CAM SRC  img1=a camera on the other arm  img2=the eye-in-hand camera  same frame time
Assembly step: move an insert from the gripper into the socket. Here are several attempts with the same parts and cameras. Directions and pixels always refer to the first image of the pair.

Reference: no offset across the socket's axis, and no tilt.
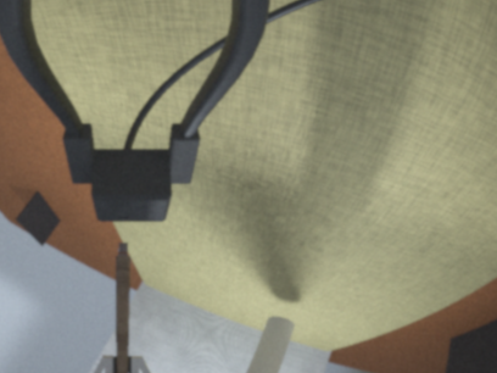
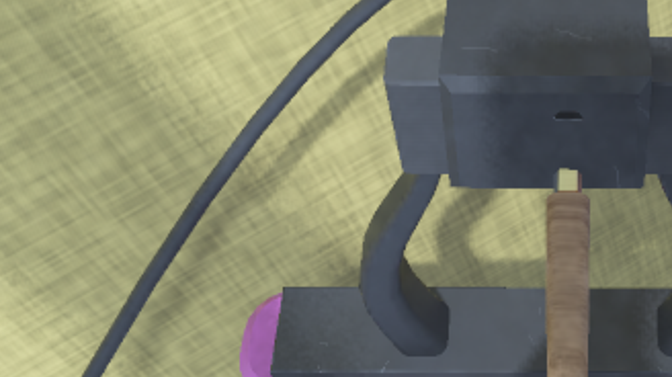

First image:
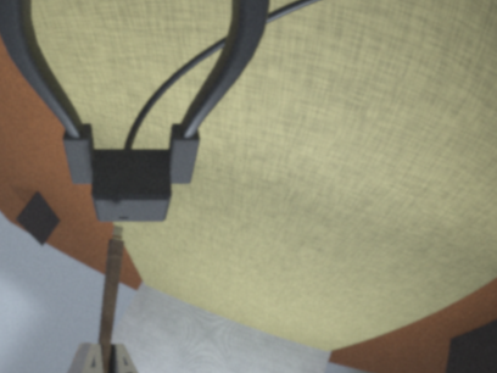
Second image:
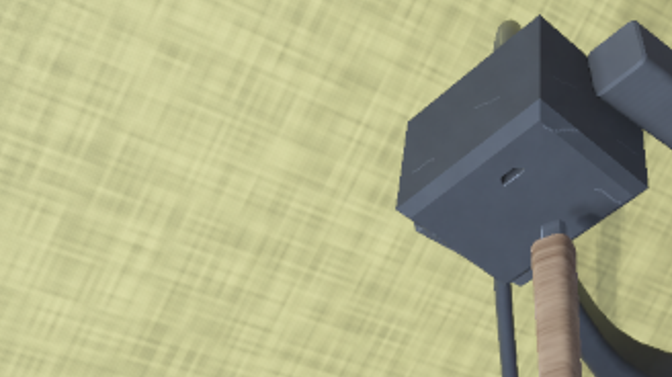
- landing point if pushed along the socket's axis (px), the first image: (118, 210)

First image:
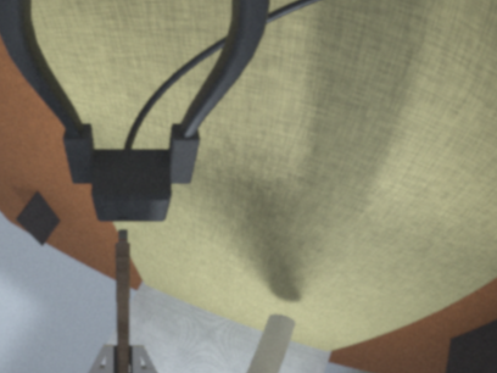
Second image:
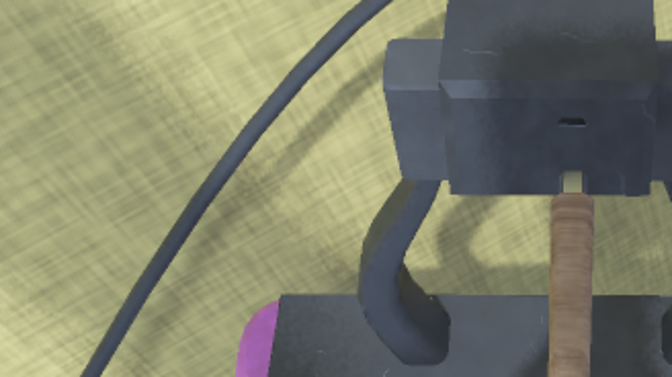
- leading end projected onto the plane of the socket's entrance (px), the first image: (123, 214)

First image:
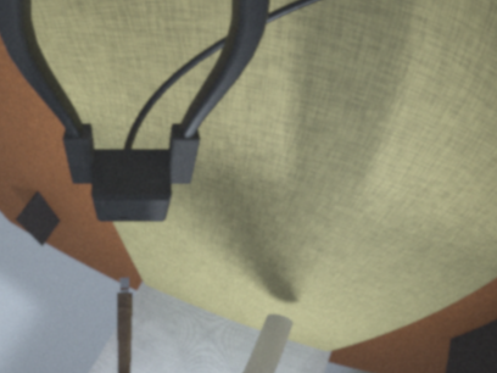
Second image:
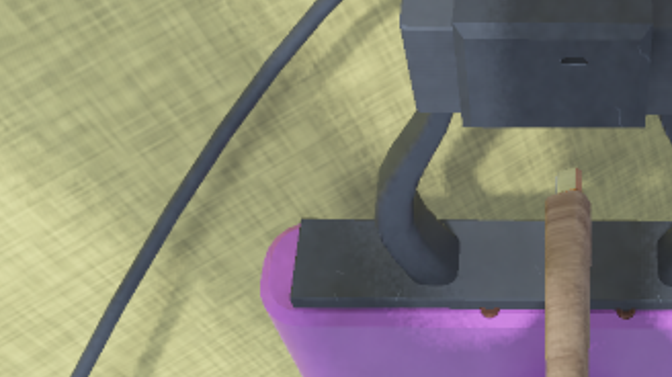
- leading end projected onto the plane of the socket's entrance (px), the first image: (125, 220)
